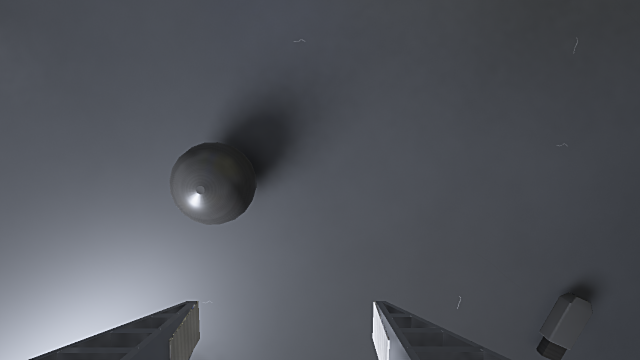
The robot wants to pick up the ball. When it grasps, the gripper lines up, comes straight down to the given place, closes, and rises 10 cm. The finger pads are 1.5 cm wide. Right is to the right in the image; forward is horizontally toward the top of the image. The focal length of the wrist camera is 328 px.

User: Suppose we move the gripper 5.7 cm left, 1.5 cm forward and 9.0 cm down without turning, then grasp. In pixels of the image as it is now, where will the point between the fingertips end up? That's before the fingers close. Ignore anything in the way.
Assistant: [208, 220]

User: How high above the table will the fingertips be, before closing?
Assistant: 3.2 cm

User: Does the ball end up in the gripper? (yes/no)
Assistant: no

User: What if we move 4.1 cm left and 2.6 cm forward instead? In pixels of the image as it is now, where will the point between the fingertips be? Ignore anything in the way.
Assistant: [172, 255]

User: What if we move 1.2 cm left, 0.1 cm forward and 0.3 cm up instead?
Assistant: [254, 322]

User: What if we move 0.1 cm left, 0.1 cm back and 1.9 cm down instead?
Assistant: [288, 297]

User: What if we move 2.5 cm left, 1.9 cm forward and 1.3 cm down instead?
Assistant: [227, 258]

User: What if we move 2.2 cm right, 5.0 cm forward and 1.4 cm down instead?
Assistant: [342, 184]

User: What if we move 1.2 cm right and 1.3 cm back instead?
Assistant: [318, 350]
